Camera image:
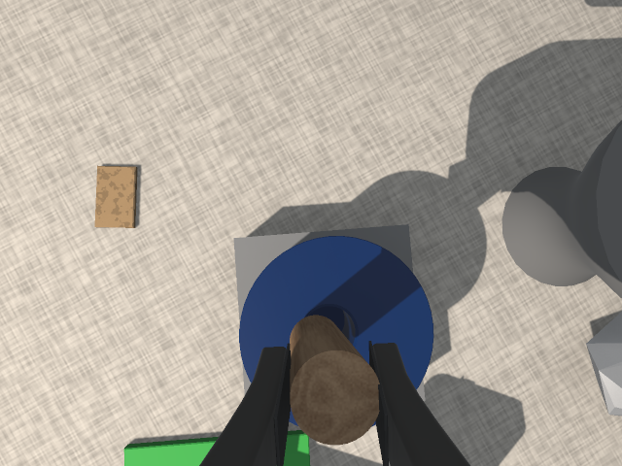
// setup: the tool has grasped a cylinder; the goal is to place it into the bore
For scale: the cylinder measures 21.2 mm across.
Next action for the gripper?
Shift the cylinder 6.2 mm to the right and 1.9 mm toward the top of the picture. Then slide it straight in.

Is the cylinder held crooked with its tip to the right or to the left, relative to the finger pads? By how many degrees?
5° left

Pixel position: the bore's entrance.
(329, 333)

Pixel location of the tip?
(315, 341)

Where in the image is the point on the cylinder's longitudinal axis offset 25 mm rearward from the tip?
(319, 352)

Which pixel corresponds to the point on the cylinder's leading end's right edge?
(341, 341)

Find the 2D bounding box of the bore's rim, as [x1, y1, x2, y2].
[302, 306, 355, 360]

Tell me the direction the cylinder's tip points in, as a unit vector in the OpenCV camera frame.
[-0.07, 0.10, 0.99]

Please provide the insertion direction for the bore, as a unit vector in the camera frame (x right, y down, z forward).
[-0.07, 0.07, 1.00]

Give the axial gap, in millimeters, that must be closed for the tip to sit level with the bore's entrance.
Unclear when looking along the axis: about 0 to 17 mm. A look from the side would settle it.

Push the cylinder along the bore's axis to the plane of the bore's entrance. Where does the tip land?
(314, 338)

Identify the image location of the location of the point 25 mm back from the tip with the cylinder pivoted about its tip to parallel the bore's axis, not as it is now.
(319, 354)
